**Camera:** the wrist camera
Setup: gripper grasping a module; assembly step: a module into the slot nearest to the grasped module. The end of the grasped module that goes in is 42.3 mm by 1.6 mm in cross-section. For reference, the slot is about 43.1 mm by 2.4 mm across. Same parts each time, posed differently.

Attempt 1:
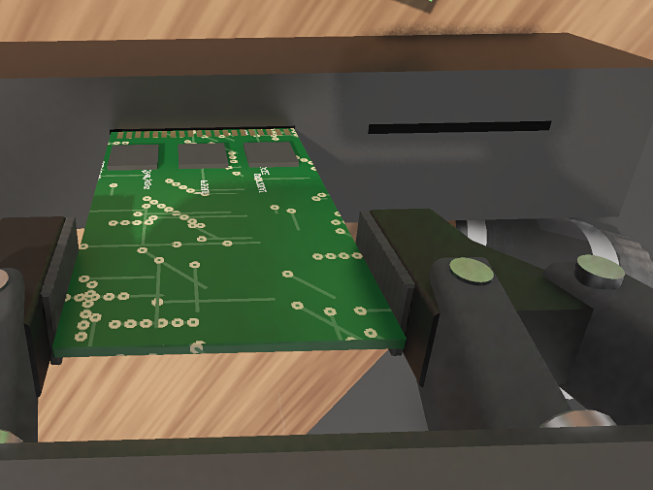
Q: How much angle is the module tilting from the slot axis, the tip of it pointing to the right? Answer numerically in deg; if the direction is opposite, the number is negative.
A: 0.0
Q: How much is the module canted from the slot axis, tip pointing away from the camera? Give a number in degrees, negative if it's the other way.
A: 0.0
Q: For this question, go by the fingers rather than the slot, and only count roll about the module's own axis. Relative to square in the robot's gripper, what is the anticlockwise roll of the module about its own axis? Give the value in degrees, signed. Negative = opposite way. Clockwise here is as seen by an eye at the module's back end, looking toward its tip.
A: 0.0
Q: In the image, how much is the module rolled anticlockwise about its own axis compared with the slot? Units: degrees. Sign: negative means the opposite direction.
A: 0.0

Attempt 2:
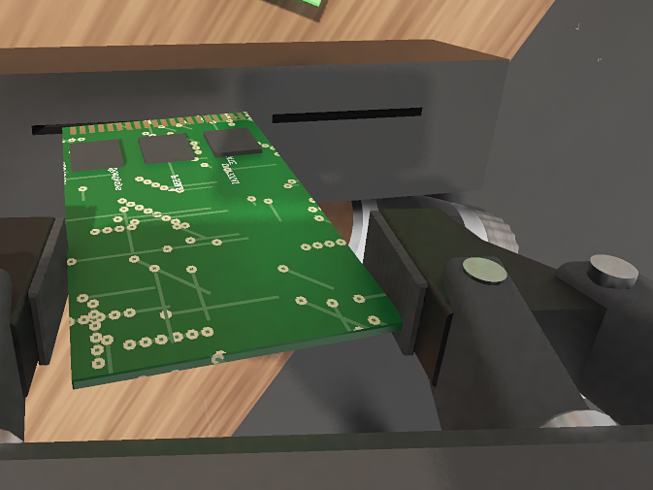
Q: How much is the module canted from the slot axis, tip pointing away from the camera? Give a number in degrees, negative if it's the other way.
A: -8.0
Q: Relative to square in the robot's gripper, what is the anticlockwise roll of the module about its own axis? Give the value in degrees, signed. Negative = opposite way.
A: -1.1
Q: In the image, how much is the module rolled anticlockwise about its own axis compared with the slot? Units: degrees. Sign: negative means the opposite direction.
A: 1.7
